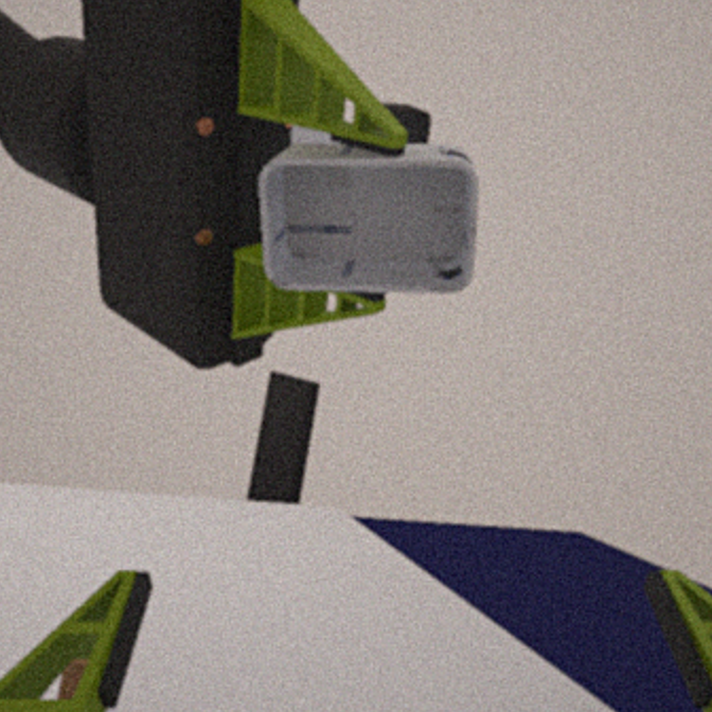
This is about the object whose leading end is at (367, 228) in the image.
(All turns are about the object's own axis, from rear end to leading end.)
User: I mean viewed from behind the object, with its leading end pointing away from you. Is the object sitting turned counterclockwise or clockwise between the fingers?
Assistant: clockwise
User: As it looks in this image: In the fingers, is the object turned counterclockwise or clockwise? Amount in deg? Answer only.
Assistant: counterclockwise, 6°
